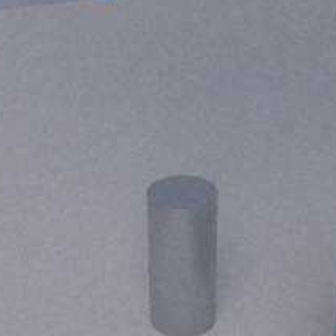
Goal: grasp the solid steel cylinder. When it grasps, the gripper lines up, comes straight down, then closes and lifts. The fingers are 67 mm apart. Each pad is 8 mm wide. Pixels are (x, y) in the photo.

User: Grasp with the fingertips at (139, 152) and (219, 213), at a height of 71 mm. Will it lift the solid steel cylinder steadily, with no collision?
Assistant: No
